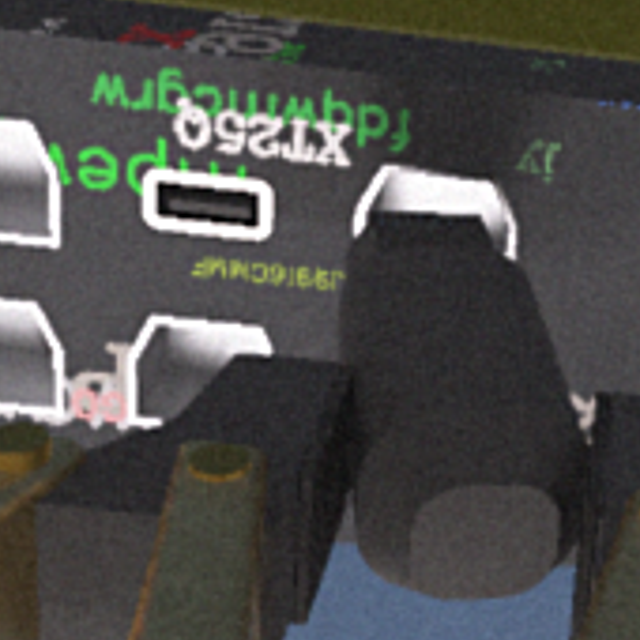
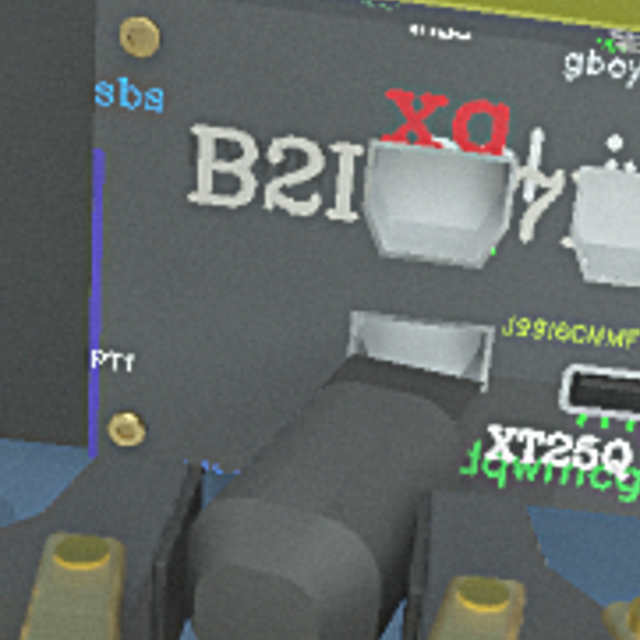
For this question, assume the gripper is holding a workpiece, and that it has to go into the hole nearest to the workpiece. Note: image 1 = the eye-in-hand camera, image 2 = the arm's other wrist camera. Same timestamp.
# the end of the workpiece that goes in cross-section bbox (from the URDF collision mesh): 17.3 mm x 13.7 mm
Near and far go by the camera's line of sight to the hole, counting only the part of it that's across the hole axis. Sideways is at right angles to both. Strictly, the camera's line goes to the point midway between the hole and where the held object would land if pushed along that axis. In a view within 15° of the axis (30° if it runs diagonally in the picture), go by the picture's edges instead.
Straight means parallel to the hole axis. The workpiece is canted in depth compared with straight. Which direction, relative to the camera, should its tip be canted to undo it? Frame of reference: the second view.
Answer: Toward the camera

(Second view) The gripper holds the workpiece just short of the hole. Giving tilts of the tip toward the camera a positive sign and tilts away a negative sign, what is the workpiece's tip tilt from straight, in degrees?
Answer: -2°

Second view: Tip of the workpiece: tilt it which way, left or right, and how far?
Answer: 14° to the left

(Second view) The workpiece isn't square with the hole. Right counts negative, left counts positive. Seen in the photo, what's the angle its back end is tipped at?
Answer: 14°

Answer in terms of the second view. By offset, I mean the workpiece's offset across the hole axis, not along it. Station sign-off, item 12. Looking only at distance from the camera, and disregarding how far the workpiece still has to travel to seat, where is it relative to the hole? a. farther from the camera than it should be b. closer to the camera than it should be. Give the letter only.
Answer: a

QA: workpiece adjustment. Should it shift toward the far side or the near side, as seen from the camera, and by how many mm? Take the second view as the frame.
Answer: Near side, 1 mm
